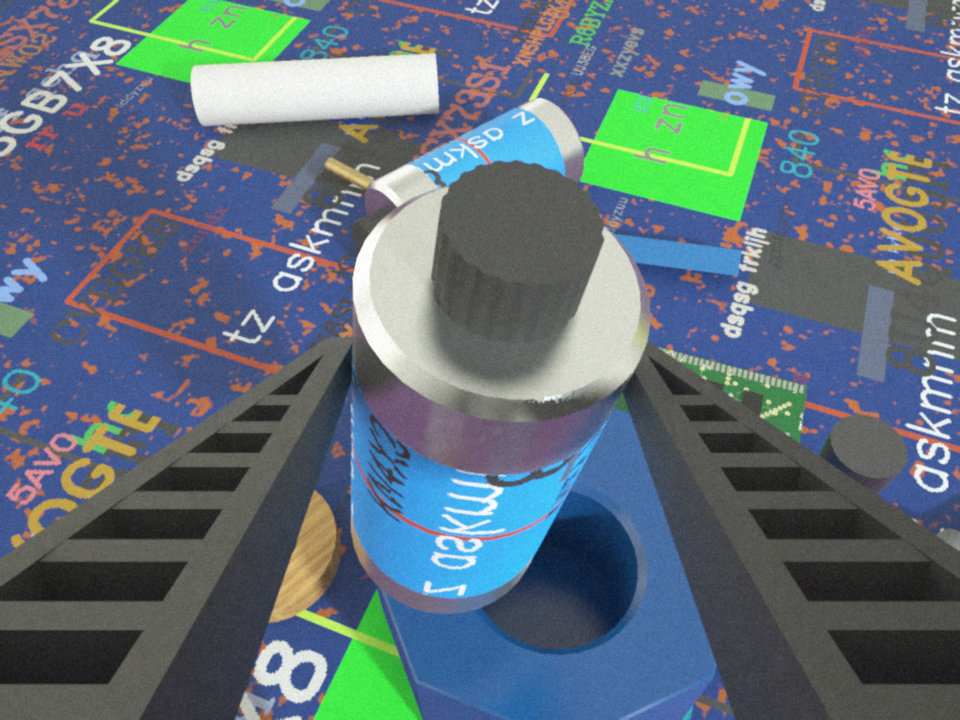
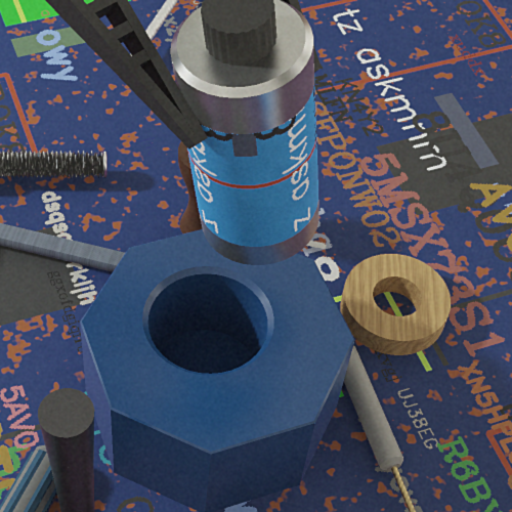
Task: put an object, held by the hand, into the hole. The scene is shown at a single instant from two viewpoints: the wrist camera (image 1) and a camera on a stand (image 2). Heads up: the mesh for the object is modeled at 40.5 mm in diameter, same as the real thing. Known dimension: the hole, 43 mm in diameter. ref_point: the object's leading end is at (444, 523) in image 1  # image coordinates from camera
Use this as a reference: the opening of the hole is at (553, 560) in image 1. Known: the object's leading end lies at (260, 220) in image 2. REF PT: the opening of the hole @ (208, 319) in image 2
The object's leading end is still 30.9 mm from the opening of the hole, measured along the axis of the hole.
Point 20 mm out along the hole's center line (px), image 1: (559, 525)
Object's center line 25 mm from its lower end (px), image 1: (457, 474)
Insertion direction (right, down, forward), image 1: [0.00, 0.61, 0.80]
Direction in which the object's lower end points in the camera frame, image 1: [-0.14, 0.55, 0.83]
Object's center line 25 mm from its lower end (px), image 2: (255, 174)
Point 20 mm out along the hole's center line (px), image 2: (210, 286)
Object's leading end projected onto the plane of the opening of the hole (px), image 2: (253, 273)
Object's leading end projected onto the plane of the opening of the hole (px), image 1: (449, 578)
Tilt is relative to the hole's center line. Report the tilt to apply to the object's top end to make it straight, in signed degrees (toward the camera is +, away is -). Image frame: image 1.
-3°
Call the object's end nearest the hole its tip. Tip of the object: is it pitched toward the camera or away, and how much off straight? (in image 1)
Away, 3°
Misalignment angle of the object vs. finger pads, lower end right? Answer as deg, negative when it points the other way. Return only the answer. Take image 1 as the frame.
-8
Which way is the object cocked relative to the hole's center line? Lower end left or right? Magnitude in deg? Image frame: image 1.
8° left
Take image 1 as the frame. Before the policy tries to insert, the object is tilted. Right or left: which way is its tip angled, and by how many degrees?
Left, 8 degrees
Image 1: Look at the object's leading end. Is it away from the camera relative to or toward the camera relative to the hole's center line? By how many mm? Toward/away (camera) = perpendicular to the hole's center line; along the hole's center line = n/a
6.1 mm toward
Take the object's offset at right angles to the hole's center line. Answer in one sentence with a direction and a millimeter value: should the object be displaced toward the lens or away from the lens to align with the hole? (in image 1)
It should be displaced 6.1 mm away from the lens.
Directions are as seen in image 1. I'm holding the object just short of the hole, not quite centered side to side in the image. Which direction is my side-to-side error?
Leftward.
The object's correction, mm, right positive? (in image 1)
25.9 mm
